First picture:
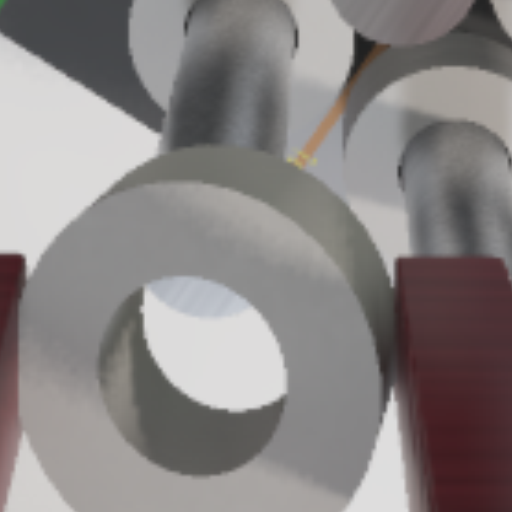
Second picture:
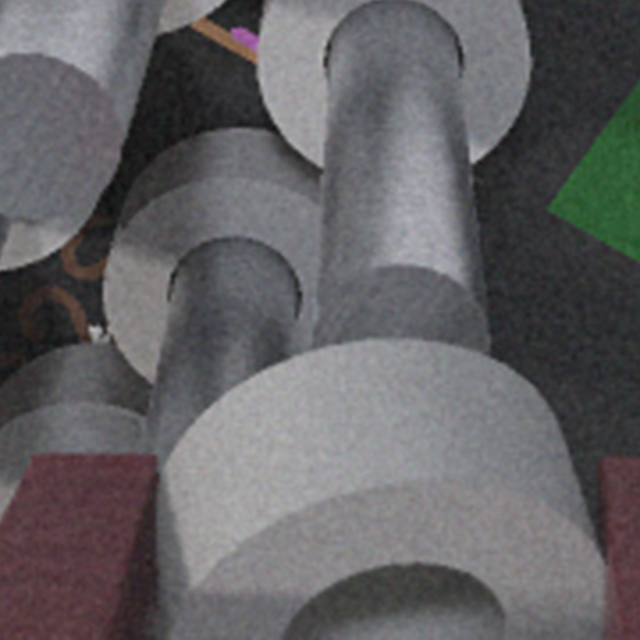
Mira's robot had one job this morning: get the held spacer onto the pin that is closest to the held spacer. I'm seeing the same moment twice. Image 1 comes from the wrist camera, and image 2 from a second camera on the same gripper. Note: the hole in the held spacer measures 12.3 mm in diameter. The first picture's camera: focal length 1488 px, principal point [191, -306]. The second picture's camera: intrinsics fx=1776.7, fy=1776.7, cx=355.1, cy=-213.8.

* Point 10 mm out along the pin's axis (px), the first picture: [194, 325]
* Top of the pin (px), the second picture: [401, 343]
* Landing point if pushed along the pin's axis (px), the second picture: [363, 369]

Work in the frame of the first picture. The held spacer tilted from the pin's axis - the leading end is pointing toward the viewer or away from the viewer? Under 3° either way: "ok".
Away
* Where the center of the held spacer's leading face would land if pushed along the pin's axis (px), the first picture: [238, 229]
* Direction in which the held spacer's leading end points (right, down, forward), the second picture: [-0.16, -0.45, 0.88]
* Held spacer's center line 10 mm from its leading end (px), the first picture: [190, 375]
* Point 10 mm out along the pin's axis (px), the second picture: [404, 440]
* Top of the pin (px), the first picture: [206, 251]

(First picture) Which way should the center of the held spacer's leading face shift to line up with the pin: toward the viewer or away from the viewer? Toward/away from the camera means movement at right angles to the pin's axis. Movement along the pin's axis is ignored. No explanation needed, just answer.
Away

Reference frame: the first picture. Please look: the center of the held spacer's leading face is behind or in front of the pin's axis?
In front
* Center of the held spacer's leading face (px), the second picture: [362, 491]
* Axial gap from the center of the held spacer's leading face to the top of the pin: 12.1 mm

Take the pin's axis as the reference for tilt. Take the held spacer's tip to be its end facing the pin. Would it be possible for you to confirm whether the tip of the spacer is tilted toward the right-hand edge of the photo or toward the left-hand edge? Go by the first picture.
It is tilted toward the right-hand edge.

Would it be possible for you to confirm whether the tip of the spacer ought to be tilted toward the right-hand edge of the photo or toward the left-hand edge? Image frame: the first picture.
It ought to be tilted toward the left-hand edge.
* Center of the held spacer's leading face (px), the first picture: [227, 319]
